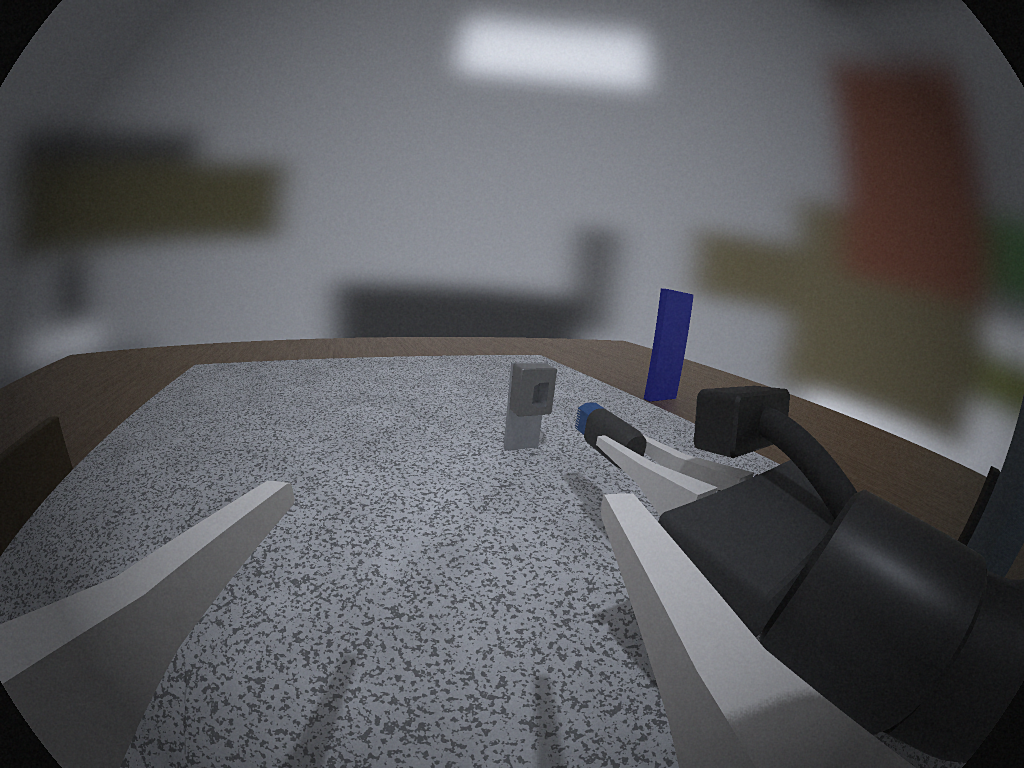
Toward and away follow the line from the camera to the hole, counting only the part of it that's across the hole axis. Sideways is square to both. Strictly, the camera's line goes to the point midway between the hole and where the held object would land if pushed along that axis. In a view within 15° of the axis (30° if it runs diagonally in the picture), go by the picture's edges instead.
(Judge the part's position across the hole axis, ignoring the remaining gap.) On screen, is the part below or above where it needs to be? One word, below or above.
above
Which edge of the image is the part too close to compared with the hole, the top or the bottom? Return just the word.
top
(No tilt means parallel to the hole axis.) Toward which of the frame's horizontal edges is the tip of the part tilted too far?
Toward the top edge
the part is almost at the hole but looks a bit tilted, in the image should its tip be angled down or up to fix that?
its tip should be angled down.
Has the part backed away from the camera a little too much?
No
